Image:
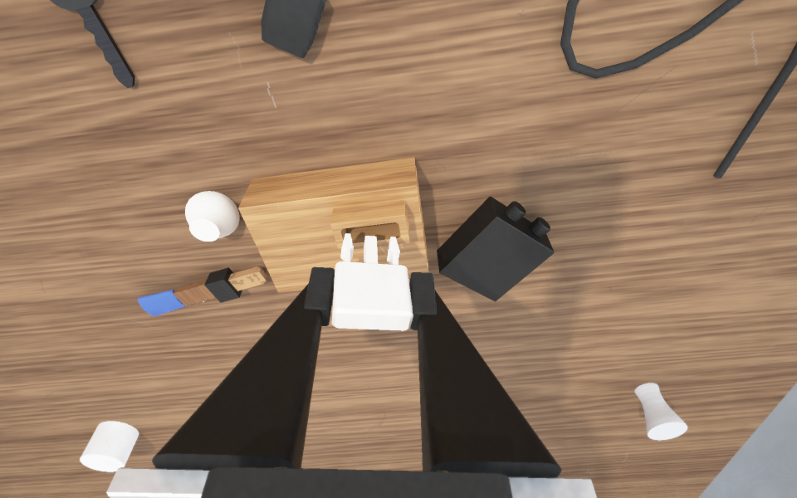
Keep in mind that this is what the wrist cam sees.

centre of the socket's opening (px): (370, 233)
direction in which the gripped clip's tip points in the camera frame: [-0.07, -0.66, 0.75]
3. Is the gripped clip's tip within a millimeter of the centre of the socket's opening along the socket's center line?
no
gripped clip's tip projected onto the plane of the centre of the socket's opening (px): (370, 233)
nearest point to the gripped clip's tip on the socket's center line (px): (370, 241)
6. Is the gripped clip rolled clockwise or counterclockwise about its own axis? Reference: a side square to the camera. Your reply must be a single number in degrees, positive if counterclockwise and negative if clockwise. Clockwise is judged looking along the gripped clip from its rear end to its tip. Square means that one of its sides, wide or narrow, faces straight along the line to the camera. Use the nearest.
-8
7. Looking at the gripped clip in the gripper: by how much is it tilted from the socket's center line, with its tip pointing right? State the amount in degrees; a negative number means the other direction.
-4
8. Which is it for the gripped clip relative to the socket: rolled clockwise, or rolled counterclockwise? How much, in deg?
clockwise, 17 degrees
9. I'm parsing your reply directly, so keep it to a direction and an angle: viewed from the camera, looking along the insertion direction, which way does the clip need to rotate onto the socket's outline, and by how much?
counterclockwise 17°
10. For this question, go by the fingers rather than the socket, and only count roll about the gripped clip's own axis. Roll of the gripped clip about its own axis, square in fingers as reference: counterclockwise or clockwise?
clockwise
